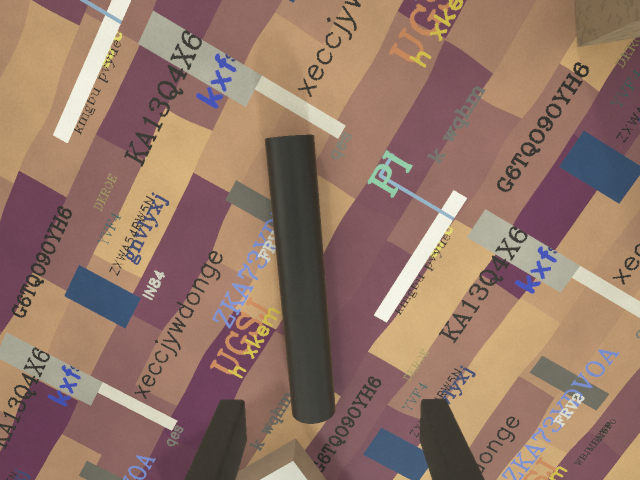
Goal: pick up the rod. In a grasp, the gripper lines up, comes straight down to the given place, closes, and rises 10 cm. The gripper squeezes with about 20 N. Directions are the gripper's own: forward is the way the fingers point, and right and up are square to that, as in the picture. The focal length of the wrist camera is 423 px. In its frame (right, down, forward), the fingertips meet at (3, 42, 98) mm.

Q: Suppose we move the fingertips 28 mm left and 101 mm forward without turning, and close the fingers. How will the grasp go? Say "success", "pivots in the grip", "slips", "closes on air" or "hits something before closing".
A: hits something before closing

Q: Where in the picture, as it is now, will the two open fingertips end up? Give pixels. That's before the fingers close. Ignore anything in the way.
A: (229, 288) and (314, 287)
